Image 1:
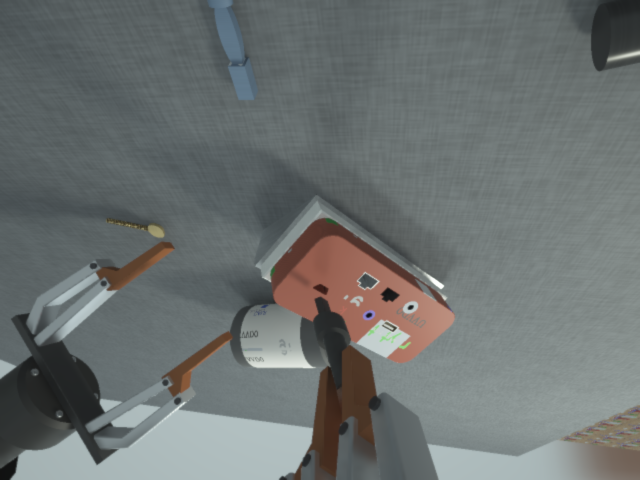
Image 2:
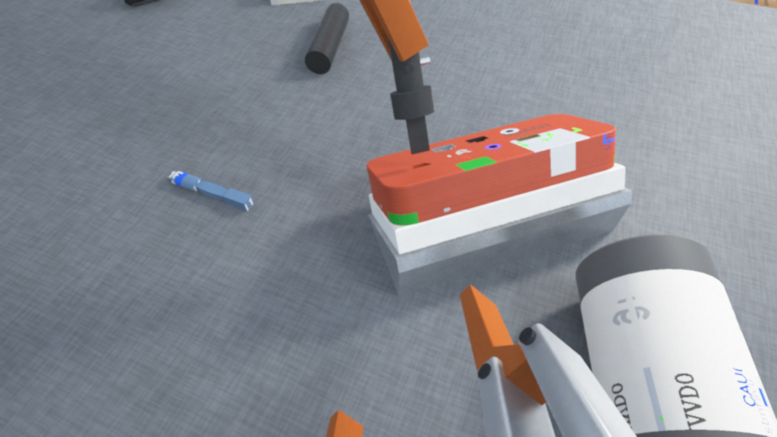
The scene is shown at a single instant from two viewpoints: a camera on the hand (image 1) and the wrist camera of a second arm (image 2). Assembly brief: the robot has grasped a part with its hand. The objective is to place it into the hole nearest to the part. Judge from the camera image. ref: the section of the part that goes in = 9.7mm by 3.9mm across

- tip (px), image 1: (322,300)
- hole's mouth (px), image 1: (321,288)
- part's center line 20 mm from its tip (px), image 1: (329,325)
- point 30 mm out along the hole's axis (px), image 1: (333,324)
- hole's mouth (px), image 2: (420,165)
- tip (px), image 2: (419,151)
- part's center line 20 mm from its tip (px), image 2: (413,112)
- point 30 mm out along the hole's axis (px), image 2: (411,107)
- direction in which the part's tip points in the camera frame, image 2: [0.17, 0.90, 0.40]
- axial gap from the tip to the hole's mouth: 8.0 mm
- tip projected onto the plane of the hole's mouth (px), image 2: (422,166)
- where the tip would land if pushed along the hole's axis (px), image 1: (319,291)
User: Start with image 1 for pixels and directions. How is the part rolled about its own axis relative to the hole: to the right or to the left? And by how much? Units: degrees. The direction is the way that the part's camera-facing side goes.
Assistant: 5° right
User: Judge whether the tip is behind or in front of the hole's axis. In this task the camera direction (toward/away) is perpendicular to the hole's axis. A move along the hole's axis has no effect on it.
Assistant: behind
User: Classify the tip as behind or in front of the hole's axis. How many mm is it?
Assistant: 1.6 mm behind
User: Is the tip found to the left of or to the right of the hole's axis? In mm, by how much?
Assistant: 2.0 mm left
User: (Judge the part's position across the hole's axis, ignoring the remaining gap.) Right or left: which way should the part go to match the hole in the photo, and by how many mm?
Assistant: Right, 2.0 mm
